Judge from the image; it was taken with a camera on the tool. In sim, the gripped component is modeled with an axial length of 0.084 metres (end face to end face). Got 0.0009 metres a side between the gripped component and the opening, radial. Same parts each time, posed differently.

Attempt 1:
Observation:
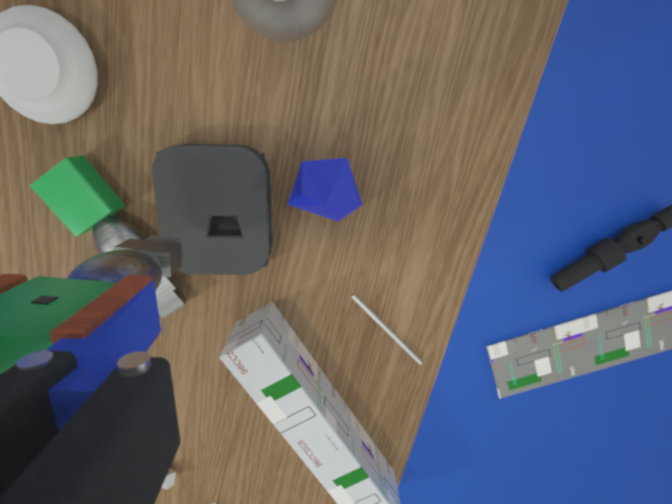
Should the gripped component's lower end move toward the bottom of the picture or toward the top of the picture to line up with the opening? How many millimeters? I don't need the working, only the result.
0 mm

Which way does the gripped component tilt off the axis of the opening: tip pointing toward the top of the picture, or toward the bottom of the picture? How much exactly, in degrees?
down, 2°

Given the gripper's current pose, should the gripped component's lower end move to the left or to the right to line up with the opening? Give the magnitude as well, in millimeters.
right, 16 mm

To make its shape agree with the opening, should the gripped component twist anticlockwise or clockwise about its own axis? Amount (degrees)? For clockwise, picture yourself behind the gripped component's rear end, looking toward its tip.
anticlockwise, 5°
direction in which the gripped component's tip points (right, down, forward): [-0.04, -0.29, 0.96]

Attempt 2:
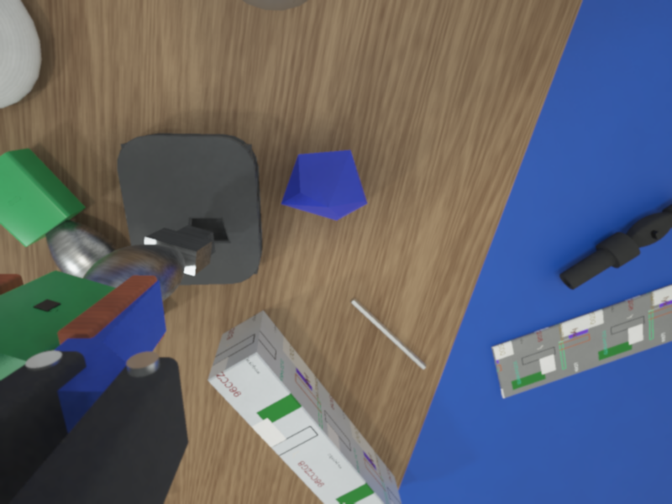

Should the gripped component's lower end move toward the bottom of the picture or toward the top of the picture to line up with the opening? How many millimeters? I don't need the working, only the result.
up, 1 mm

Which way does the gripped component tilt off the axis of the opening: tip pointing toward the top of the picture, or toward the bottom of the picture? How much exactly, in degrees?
down, 1°

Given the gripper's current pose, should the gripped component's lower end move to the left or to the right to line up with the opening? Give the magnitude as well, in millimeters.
right, 2 mm

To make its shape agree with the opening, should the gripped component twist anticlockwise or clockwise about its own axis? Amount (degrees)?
anticlockwise, 11°
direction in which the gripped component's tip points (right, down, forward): [0.17, -0.35, 0.92]

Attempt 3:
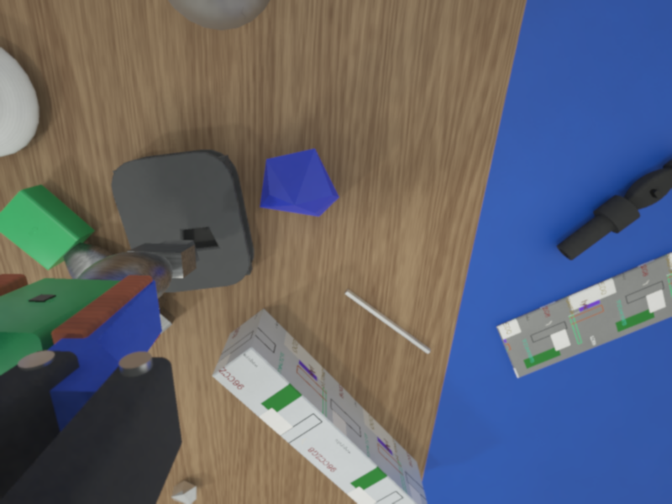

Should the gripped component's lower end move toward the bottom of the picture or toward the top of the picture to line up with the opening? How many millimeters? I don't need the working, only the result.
down, 2 mm

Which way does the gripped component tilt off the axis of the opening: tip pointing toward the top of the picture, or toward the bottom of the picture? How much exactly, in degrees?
down, 6°

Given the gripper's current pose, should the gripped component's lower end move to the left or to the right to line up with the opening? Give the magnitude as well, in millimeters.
0 mm

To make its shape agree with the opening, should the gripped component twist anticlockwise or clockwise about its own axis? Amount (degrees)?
anticlockwise, 8°
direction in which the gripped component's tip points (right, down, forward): [0.05, -0.26, 0.96]

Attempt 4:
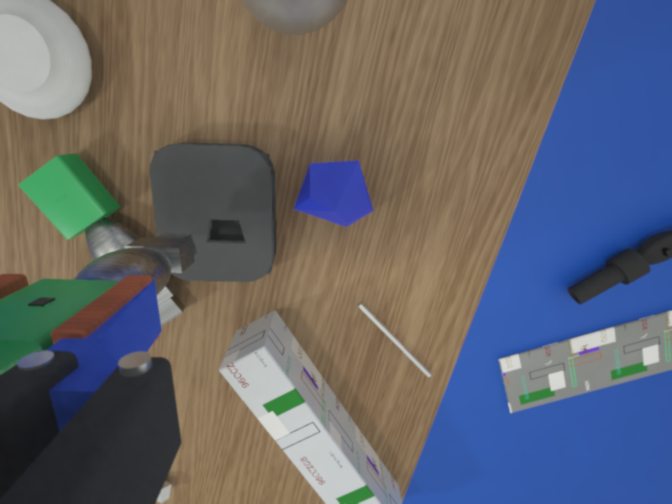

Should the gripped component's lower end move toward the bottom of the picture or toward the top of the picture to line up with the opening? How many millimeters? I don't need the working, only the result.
down, 1 mm

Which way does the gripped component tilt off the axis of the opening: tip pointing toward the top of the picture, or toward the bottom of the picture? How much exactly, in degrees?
0°

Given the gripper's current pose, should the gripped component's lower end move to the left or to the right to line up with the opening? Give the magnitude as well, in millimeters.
right, 14 mm

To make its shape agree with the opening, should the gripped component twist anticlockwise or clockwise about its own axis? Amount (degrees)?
clockwise, 1°
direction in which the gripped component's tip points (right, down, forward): [0.04, -0.31, 0.95]

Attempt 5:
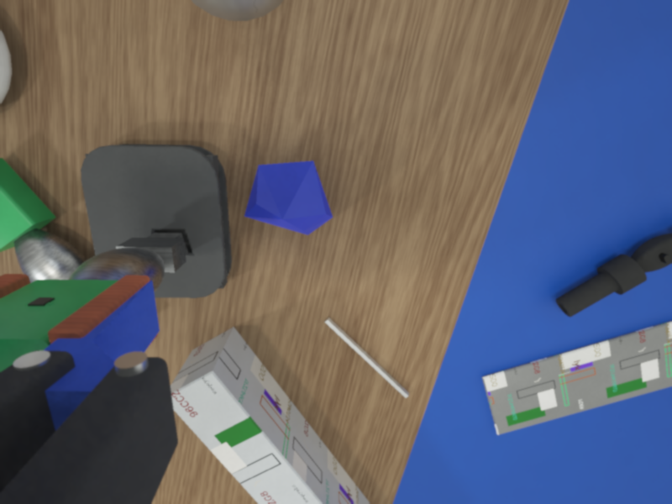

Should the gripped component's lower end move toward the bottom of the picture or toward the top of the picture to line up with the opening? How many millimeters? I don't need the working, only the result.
0 mm

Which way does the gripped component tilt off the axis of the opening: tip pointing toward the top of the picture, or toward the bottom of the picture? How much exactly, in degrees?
0°

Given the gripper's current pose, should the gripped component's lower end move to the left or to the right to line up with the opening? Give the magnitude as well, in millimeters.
0 mm

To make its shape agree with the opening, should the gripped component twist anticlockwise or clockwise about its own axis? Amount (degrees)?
0°
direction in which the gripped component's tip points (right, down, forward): [-0.02, -0.31, 0.95]

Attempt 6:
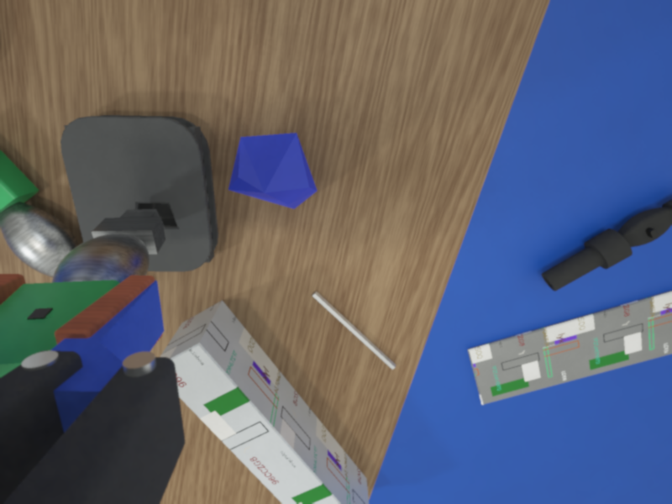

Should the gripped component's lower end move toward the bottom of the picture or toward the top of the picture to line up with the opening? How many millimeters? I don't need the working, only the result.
0 mm

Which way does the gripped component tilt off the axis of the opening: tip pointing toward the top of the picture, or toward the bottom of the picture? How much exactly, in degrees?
up, 7°

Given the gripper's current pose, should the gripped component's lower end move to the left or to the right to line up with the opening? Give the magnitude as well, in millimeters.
right, 2 mm

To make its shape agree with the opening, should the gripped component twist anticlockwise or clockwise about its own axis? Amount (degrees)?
0°
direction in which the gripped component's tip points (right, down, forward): [-0.13, -0.48, 0.87]

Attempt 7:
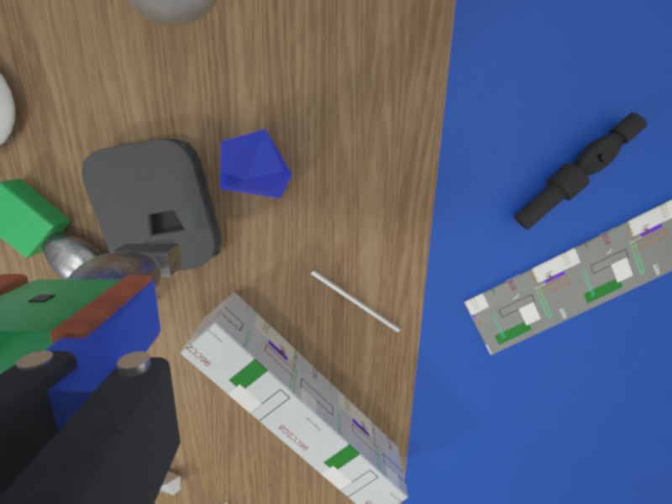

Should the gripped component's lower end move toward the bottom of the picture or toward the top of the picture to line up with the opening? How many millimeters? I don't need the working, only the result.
up, 4 mm

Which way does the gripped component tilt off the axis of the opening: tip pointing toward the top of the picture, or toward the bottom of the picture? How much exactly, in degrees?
down, 3°

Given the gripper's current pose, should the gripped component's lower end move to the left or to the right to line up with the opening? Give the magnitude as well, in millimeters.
left, 12 mm

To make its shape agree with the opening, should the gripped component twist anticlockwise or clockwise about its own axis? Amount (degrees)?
anticlockwise, 11°
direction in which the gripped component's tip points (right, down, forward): [-0.05, -0.27, 0.96]
